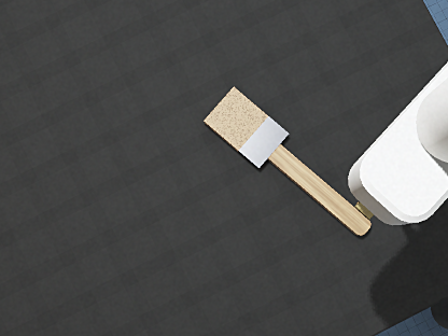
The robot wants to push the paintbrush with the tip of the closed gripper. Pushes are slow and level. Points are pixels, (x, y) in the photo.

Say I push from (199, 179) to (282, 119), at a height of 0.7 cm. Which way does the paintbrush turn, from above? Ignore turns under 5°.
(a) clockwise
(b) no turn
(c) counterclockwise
a
